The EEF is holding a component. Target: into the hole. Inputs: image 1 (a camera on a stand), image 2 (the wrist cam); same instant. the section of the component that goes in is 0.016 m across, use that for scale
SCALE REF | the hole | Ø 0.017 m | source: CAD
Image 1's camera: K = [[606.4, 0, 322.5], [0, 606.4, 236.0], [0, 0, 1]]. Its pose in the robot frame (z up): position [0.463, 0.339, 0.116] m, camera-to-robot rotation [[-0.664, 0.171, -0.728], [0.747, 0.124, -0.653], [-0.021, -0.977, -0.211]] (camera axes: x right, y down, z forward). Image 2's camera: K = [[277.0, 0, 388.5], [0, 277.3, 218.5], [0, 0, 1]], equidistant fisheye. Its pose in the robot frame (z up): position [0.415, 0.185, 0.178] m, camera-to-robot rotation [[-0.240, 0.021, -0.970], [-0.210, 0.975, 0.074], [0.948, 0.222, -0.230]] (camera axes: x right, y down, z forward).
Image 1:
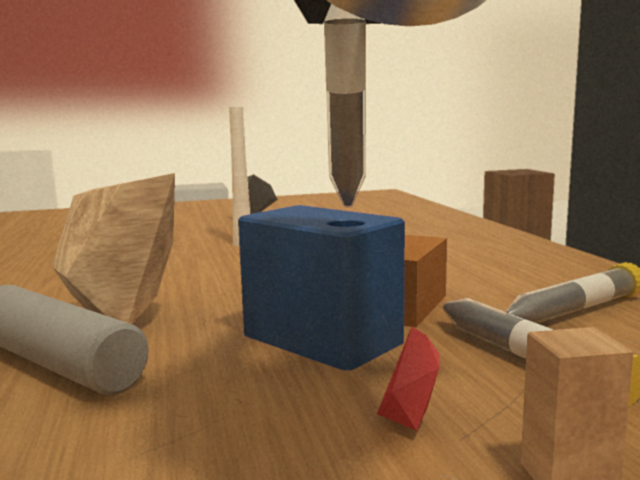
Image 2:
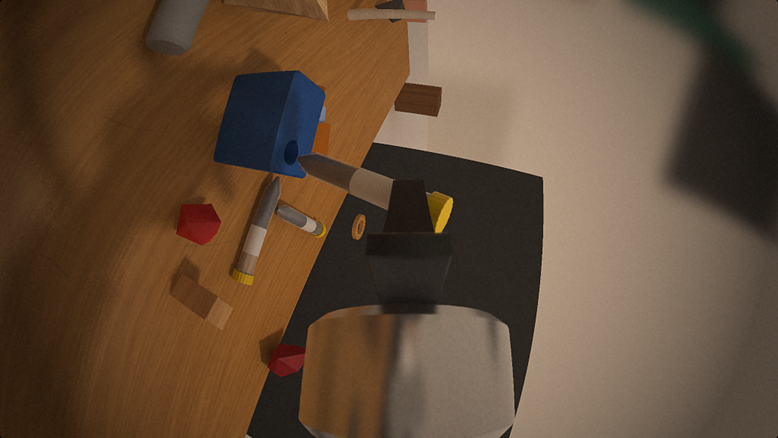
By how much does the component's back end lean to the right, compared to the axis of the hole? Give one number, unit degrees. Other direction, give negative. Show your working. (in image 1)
Tip at (348, 206)
50 mm back along its center line: (346, 92)
If it were straight, that would be at (346, 89)
The difference has a component of 0.5 px to the left
At about 2.43 px/mm, that's 0.5 / 2.43 = 0.2 mm
Its back end leans asin(0.2 / 50) = 0° that way
So: 0

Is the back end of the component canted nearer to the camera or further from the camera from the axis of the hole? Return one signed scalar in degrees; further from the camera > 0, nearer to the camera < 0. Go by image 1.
-15

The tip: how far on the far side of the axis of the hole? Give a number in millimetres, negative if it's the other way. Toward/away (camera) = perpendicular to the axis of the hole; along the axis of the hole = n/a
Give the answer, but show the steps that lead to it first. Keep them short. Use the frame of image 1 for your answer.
Image 1: tip at (348, 206), hole at (346, 222)
Image 2: tip at (298, 158), hole at (292, 152)
Let g be the gap along the axis, d the offset away from image 1's camera, and s the offset to the right in image 1
s ≈ 1.0 mm
In image 1 it looks 7.4 mm out along the axis: 0.98 g + 0.19 d = 7.4
In image 2 it looks 3.2 mm across the axis (down is positive): -0.55 d + 0.84 s = 3.2
Solving: g = 8.4 mm, d = -4.3 mm
So: -4.3
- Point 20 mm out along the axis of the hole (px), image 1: (345, 178)
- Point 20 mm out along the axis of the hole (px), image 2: (316, 156)
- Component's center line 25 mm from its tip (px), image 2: (324, 168)
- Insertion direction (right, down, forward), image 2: [-0.95, -0.22, 0.23]
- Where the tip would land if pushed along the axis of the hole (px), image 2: (288, 157)
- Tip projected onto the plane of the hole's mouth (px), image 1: (348, 224)
